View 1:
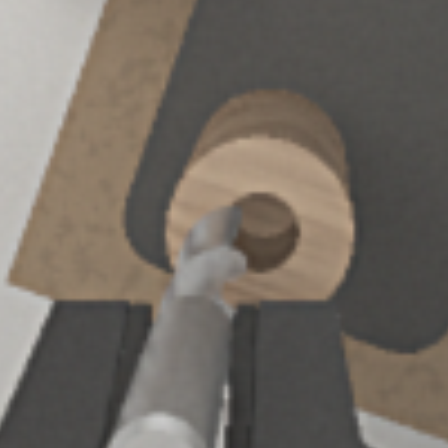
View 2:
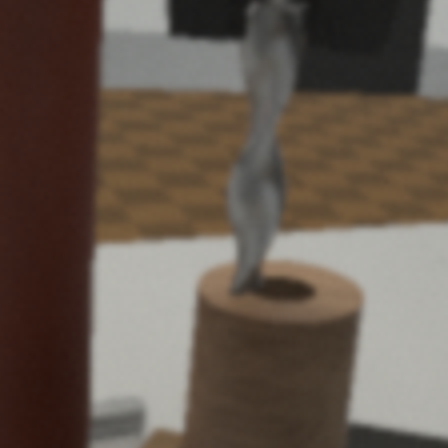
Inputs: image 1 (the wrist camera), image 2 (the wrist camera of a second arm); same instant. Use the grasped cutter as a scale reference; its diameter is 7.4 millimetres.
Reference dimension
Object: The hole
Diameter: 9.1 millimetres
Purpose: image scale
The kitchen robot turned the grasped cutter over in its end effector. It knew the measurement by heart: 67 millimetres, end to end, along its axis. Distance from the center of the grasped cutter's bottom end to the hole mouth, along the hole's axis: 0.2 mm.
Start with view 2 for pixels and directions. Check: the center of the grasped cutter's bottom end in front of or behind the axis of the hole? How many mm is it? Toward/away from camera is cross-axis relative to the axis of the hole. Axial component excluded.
0.7 mm in front
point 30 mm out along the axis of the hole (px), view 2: (306, 63)
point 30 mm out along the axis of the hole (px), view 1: (247, 310)
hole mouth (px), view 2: (281, 288)
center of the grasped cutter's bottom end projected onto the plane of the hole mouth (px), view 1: (220, 233)
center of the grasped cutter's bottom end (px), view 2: (246, 286)
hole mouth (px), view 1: (259, 232)
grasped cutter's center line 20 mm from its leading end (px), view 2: (262, 137)
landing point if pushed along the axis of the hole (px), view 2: (246, 287)
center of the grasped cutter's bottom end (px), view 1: (220, 233)
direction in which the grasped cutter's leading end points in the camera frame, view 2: [-0.14, 0.96, 0.23]
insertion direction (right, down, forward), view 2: [-0.14, 0.96, 0.23]

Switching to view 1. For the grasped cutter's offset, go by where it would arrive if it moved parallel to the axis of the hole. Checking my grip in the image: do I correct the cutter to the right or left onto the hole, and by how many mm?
Right, 4.5 mm

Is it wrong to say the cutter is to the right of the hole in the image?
Yes
